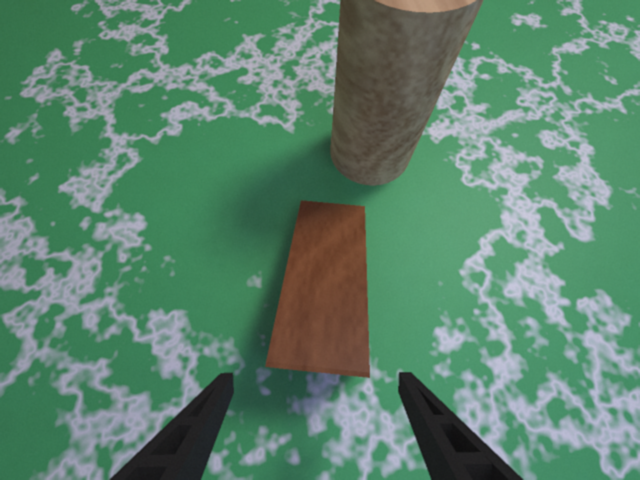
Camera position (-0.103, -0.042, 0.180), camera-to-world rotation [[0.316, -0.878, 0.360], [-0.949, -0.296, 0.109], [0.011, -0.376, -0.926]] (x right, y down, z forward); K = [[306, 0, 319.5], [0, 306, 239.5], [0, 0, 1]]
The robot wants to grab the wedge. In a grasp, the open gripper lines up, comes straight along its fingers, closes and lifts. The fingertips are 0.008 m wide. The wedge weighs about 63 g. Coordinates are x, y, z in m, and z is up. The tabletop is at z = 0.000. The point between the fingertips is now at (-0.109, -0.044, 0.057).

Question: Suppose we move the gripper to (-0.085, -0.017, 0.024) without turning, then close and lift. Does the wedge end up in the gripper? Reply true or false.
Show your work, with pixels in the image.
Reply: Open fingertips: (219, 309) and (339, 309)
Their height above the table: 0.024 m
Way in: a finger hits the wedge at (342, 334).
Answer: false
